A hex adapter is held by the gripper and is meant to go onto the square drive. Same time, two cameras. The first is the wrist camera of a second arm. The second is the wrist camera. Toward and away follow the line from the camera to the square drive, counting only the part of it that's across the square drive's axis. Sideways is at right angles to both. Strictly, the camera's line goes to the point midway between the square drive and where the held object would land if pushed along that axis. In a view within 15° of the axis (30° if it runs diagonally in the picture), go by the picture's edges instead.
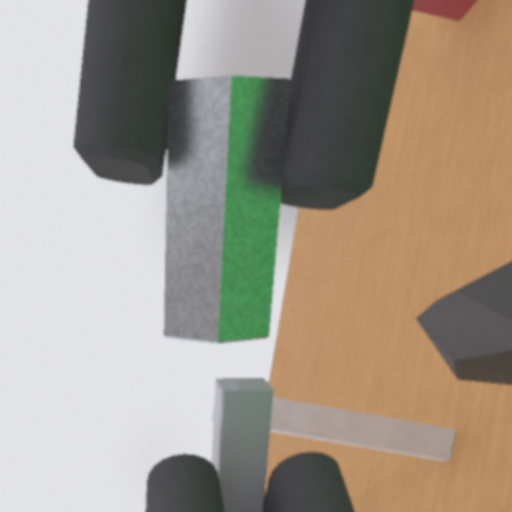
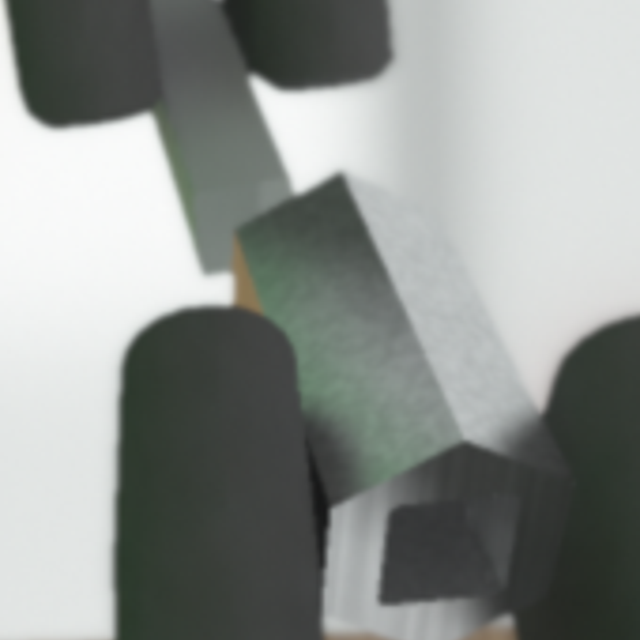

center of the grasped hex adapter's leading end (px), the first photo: [214, 332]
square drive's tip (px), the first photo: [243, 383]
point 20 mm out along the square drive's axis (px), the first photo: [255, 208]
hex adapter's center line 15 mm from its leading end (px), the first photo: [221, 196]
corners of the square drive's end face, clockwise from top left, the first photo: [214, 378], [263, 377], [274, 390], [222, 390]
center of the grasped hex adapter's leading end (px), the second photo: [331, 270]
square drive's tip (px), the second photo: [246, 228]
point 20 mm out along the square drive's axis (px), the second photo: [316, 421]
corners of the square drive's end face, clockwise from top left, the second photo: [192, 193], [294, 176], [297, 263], [200, 279]
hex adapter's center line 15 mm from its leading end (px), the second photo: [393, 420]
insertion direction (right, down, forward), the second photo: [-0.15, -0.66, 0.74]
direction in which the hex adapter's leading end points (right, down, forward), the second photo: [-0.15, -0.66, 0.74]
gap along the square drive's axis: 6.3 mm
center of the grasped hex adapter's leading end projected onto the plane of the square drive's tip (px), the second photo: [308, 215]
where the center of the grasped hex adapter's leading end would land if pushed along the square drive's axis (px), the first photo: [212, 384]
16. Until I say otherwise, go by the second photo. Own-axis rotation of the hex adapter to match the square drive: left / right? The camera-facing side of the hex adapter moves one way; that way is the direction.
left
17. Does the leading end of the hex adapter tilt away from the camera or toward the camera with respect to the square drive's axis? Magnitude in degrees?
0°
